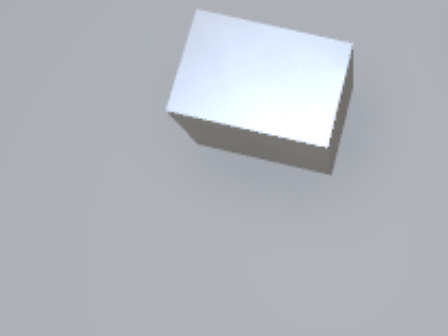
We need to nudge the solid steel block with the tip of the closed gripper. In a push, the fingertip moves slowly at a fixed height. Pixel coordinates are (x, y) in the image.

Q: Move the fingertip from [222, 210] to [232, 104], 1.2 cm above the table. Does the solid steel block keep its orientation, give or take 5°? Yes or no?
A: No

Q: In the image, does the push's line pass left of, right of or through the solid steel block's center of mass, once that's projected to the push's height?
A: Left of it

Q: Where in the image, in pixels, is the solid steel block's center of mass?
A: [269, 98]
